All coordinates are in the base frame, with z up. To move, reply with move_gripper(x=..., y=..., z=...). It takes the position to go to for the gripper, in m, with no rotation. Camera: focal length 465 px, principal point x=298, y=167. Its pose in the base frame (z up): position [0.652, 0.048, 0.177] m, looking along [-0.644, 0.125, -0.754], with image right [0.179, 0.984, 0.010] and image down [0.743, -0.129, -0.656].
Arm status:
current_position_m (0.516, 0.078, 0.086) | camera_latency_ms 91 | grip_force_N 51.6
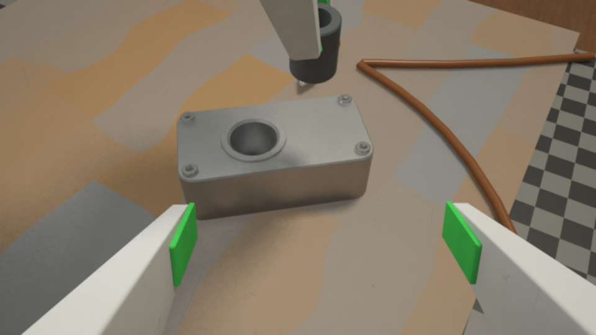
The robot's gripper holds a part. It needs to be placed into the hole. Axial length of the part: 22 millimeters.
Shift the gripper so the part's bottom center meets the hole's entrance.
move_gripper(x=0.506, y=0.055, z=0.043)
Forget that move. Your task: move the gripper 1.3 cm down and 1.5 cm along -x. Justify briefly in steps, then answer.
Now at (0.516, 0.078, 0.086)
Move by (-0.015, 0.000, -0.013)
x: 0.516 - 0.015 = 0.501
y: 0.078 + 0.000 = 0.078
z: 0.086 - 0.013 = 0.073
=> move_gripper(x=0.501, y=0.078, z=0.073)
